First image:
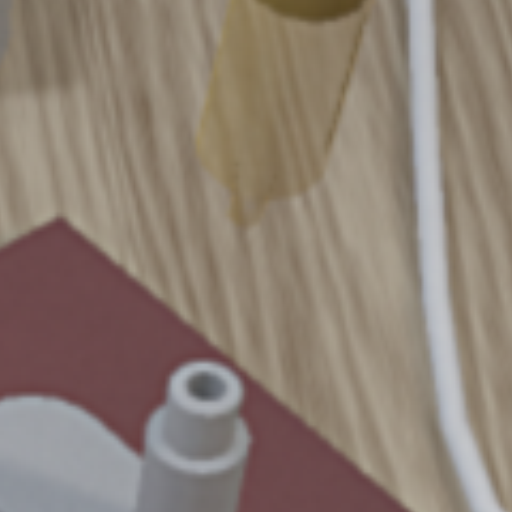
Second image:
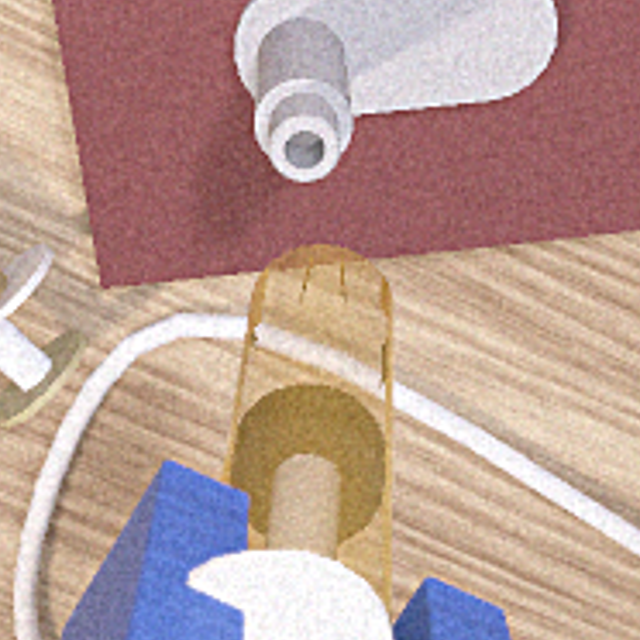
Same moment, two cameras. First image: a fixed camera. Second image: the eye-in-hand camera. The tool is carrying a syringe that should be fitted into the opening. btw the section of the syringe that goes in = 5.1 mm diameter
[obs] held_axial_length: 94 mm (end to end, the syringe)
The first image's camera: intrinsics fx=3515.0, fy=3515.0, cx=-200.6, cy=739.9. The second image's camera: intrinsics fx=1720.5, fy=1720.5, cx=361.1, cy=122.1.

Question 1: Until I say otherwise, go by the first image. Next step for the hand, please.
Swing the syringe's rear end 3.4° to the left and 2.1° away from the viewer, pivoting on its tip. Shift the syringe 1 mm to the left and 4 mm toward the viewer. Then slide it straight in.
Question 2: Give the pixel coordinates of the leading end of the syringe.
[244, 215]
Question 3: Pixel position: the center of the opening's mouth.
[206, 386]
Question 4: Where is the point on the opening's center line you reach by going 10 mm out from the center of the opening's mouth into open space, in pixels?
[215, 332]
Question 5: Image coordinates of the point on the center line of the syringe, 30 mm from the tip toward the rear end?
[290, 39]
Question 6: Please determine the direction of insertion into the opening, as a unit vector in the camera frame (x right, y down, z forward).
[-0.03, 0.62, 0.78]
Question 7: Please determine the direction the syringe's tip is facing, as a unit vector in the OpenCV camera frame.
[-0.08, 0.58, 0.81]
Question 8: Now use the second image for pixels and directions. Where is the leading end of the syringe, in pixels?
[326, 263]
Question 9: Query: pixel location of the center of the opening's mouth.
[304, 150]
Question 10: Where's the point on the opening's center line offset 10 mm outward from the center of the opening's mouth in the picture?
[306, 179]
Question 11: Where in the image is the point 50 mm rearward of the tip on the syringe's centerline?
[304, 512]
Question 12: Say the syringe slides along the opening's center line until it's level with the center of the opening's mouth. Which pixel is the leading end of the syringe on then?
[320, 174]
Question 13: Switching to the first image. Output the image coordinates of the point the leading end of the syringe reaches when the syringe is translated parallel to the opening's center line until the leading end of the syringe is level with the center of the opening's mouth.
[218, 367]
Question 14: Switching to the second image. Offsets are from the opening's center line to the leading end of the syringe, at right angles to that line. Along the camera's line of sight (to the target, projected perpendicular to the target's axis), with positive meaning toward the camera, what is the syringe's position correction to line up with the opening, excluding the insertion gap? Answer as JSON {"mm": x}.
{"mm": 4}
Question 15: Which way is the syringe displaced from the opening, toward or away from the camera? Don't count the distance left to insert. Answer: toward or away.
away
